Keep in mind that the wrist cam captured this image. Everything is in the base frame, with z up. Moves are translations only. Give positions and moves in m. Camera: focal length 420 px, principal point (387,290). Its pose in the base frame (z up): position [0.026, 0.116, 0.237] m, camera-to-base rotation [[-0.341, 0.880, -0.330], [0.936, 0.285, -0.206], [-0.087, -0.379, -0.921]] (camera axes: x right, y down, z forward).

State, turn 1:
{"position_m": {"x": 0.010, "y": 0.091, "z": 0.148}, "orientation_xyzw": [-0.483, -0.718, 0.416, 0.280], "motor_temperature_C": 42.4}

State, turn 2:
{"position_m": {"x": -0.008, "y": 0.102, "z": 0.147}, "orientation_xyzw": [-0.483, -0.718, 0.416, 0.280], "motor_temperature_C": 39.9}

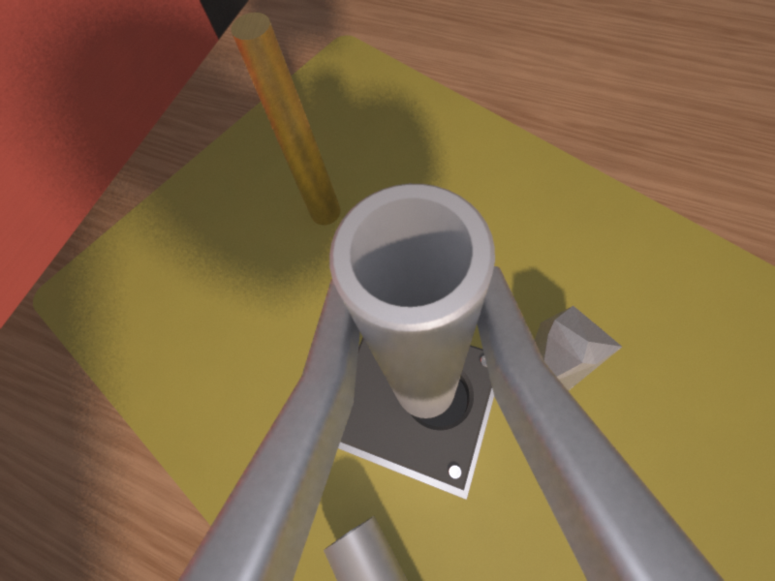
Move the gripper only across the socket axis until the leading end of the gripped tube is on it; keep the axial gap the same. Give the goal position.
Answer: {"x": -0.008, "y": 0.108, "z": 0.147}
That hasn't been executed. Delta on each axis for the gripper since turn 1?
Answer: {"x": -0.018, "y": 0.011, "z": -0.001}
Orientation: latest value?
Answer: [-0.483, -0.718, 0.416, 0.280]
